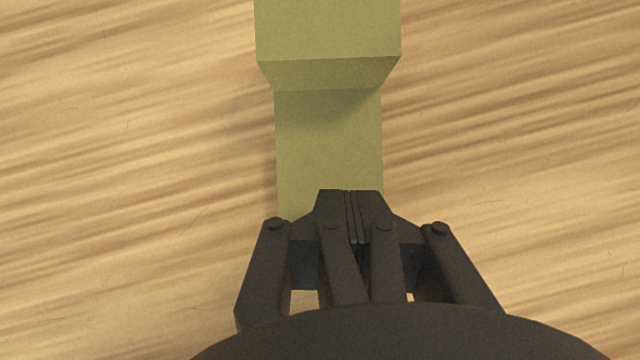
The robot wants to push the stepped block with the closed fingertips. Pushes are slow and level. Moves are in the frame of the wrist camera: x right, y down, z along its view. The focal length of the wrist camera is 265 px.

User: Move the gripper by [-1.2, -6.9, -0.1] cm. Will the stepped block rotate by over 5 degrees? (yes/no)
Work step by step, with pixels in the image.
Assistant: The push goes from [347, 211] to [314, 23].
In the image, it goes mostly up.
The center of mass is at [328, 129]. Projected to the push's height, it's at [329, 122].
The push's line passes through the center of mass.
Pushing up, through the center of mass, slides it with almost no turn.
Answer: no
